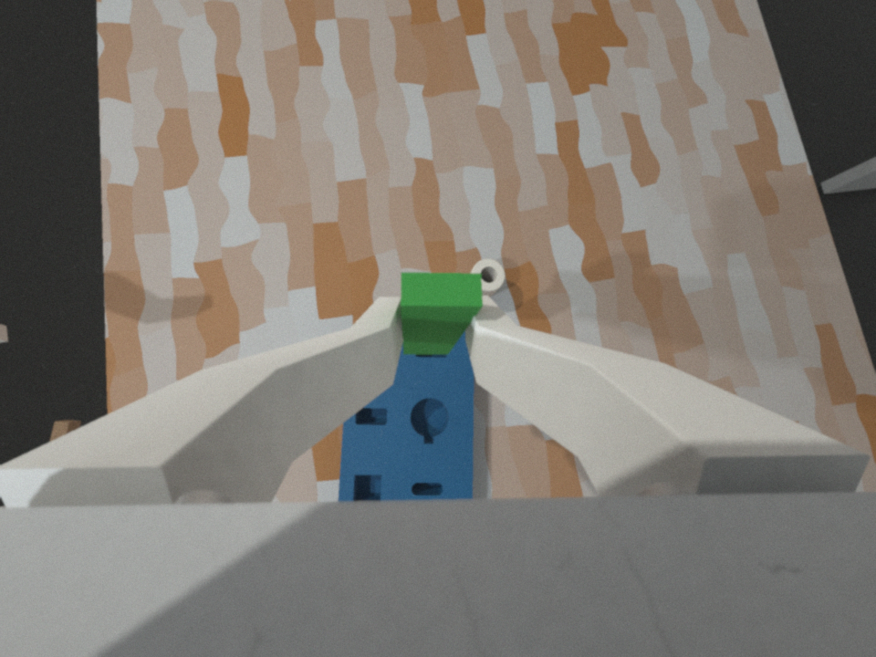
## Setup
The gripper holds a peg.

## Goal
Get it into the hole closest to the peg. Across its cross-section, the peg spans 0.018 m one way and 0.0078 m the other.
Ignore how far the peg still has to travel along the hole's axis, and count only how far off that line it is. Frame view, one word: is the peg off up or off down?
down
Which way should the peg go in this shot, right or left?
It should go right.
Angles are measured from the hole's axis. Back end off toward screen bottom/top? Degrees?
Toward screen top, 5°
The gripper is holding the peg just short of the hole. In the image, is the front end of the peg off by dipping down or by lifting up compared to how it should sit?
down
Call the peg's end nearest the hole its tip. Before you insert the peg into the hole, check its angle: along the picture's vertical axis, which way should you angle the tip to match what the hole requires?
Up
